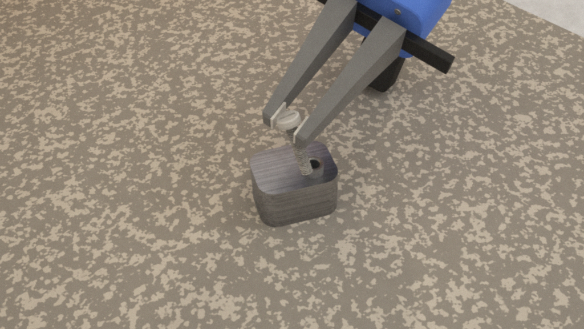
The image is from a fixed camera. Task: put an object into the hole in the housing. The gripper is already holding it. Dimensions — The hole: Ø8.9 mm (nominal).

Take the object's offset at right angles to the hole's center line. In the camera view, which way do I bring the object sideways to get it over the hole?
To the right
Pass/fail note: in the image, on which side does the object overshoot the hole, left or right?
Left
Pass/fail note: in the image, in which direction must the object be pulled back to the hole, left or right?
Right
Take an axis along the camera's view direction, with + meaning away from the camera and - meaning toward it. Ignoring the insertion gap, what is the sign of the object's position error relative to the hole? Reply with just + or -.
-
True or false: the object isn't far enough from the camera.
True
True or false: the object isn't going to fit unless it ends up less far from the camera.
False
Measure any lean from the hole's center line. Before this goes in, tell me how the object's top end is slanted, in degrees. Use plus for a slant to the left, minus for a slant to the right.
+16.2°
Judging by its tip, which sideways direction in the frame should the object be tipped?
Left
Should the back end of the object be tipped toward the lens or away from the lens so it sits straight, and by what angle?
Toward the lens, 11.3°
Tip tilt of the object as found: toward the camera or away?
As found, the tip is tilted 11.3° toward the camera.
